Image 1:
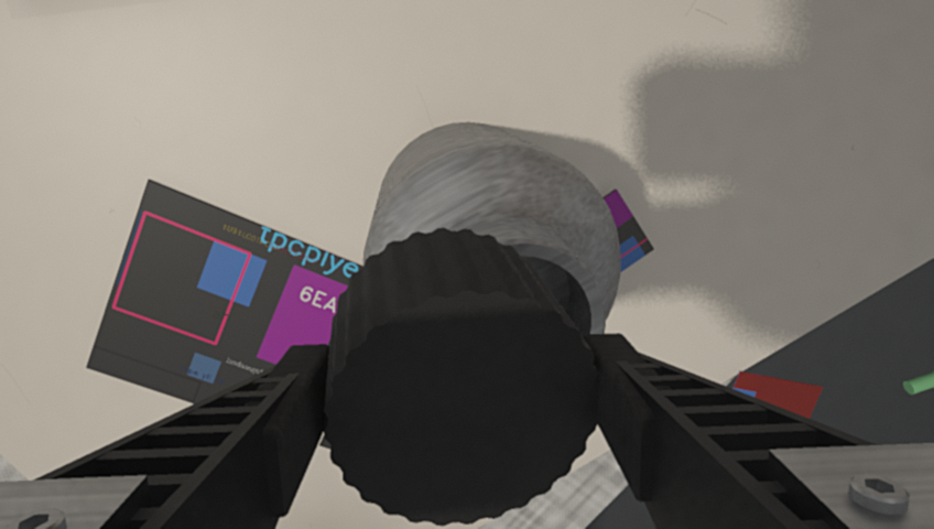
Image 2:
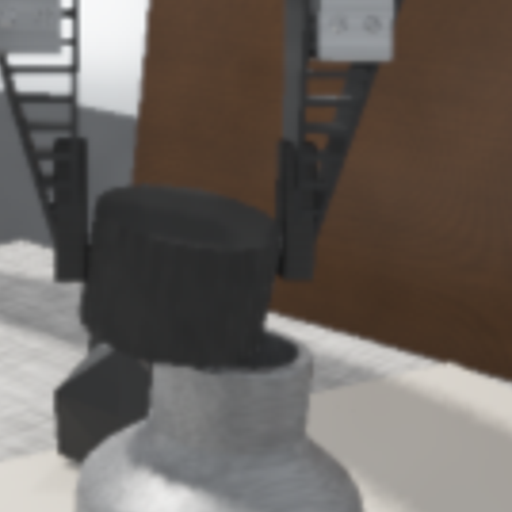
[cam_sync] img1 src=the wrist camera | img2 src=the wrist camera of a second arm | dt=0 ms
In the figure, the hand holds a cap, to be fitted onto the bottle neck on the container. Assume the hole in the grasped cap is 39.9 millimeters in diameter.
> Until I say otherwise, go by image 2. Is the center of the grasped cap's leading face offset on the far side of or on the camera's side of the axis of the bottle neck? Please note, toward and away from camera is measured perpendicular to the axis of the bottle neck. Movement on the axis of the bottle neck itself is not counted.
camera's side
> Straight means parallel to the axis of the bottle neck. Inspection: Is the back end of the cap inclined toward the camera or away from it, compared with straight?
The back end is inclined 5° toward the camera.
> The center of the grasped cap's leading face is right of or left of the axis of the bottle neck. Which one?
left
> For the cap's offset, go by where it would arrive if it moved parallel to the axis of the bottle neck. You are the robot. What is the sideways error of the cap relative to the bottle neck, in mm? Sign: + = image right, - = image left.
-16.3 mm
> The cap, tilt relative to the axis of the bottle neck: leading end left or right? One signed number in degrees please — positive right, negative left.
-5
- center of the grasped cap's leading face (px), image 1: (444, 332)
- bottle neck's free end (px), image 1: (519, 327)
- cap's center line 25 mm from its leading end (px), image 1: (464, 404)
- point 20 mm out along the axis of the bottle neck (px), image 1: (538, 370)
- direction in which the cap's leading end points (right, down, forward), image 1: [-0.17, -0.38, 0.91]
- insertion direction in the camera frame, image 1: [-0.10, -0.29, 0.95]
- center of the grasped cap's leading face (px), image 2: (170, 325)
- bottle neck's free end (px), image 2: (235, 345)
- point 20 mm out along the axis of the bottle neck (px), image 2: (243, 267)
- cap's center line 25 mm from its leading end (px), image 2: (187, 229)
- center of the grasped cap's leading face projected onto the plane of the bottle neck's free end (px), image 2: (168, 340)
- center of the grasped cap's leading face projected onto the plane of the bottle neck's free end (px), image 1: (443, 325)
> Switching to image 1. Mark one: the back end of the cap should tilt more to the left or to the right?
left
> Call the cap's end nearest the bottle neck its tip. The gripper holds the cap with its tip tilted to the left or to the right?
The tip is tilted to the left.
